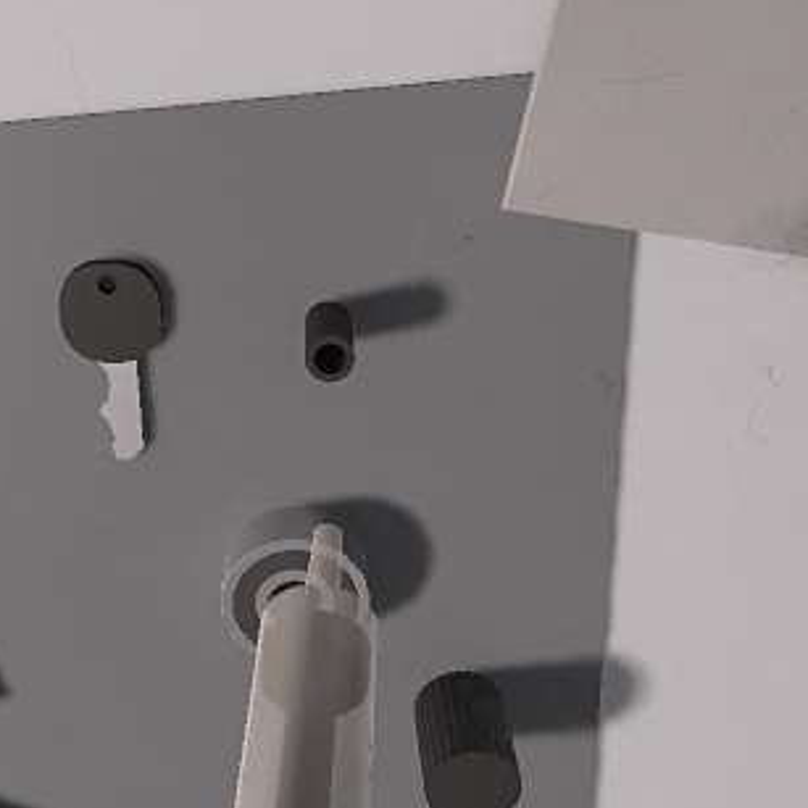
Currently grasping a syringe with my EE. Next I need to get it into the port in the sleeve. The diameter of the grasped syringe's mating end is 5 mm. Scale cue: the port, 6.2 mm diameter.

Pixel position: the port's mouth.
(330, 359)
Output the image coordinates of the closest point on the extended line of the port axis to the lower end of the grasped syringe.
(341, 526)
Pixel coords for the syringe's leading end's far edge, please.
(329, 544)
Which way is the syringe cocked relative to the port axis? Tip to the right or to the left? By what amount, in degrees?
right, 5.4 deg
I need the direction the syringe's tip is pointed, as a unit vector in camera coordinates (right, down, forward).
[0.11, -0.69, 0.71]
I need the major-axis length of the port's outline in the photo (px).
33 px
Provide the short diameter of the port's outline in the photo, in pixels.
31 px
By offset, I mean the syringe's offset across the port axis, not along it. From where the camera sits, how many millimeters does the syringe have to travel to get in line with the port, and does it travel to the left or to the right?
1.9 mm, to the right
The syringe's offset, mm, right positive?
-1.9 mm
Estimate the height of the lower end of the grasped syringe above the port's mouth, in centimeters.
6.51 cm
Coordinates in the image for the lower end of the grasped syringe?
(328, 534)
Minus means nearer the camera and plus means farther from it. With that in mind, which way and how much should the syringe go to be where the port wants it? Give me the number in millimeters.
-1.1 mm
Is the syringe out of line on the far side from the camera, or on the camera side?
On the far side from the camera, 1.1 mm.
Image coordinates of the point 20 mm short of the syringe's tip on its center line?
(319, 630)
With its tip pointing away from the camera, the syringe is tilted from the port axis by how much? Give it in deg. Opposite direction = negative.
-11.0
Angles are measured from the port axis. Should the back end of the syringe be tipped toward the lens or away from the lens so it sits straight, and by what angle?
Toward the lens, 11.0°
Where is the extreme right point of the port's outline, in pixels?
(346, 358)
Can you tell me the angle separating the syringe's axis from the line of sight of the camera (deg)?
40.5 deg
